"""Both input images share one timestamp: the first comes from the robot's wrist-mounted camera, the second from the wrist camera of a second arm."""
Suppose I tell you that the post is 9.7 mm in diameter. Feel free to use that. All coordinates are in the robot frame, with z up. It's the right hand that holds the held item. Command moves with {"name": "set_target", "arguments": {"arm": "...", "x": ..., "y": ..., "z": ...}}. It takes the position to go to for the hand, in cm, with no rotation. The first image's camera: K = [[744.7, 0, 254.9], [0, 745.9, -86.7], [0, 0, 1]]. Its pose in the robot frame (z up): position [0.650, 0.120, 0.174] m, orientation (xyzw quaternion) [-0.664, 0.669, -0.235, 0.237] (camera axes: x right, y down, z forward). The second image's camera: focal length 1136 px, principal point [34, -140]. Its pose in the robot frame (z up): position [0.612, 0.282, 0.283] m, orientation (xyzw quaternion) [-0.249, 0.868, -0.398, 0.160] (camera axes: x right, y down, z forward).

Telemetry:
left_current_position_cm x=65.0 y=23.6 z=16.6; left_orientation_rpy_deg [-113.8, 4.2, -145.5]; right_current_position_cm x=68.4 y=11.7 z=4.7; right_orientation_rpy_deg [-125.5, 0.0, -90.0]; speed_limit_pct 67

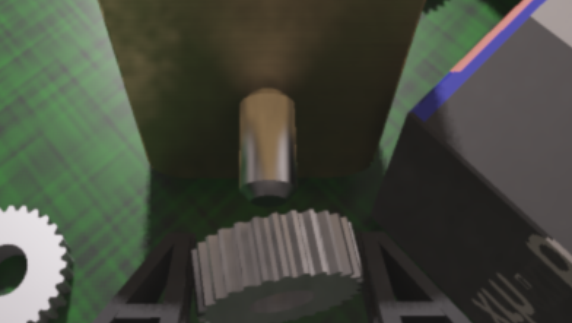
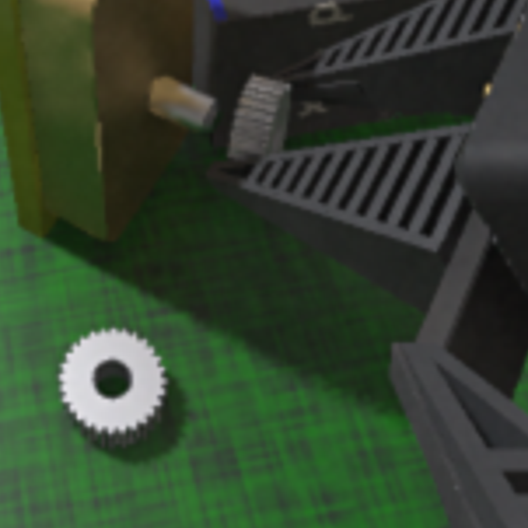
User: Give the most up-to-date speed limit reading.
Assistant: 67%

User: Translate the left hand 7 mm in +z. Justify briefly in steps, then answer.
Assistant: Now at x=65.0 y=23.6 z=16.6
Move by x=0.0 y=0.0 z=0.7
x: 65.0 + 0.0 = 65.0
y: 23.6 + 0.0 = 23.6
z: 16.6 + 0.7 = 17.3
=> {"name": "set_target", "arguments": {"arm": "left", "x": 65.0, "y": 23.6, "z": 17.3}}
